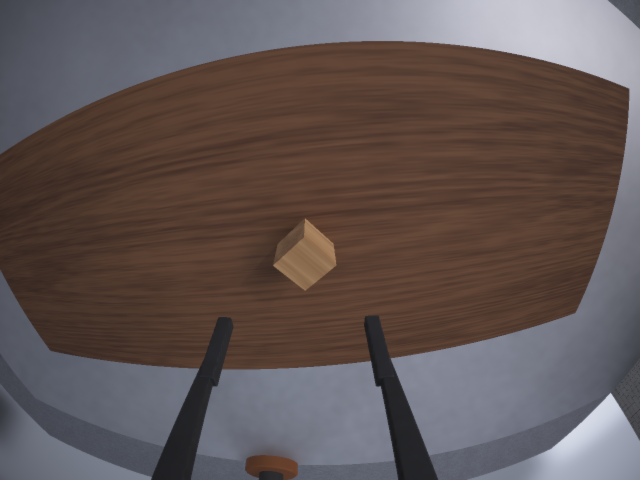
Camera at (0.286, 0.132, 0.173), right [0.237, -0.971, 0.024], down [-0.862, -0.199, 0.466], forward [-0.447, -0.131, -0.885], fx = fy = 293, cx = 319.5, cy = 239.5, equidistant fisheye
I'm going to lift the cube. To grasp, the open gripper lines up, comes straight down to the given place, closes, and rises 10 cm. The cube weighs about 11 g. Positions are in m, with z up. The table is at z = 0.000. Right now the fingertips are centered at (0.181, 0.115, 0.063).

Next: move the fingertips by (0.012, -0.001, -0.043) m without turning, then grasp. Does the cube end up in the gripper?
Yes.

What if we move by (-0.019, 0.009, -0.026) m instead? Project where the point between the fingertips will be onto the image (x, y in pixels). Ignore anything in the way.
(279, 312)

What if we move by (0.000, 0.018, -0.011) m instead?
(265, 302)

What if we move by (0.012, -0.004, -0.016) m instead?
(310, 287)

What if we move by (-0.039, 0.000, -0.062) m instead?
(290, 302)
